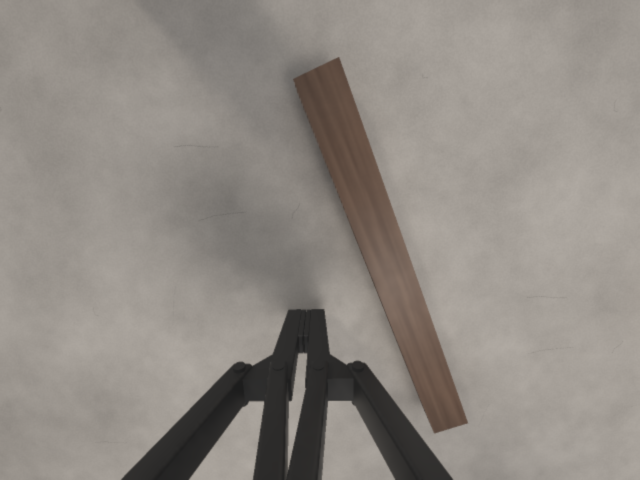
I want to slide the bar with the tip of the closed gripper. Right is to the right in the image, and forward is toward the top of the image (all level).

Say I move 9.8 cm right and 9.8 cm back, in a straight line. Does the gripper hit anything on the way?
Yes

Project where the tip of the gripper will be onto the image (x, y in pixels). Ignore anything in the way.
[457, 450]
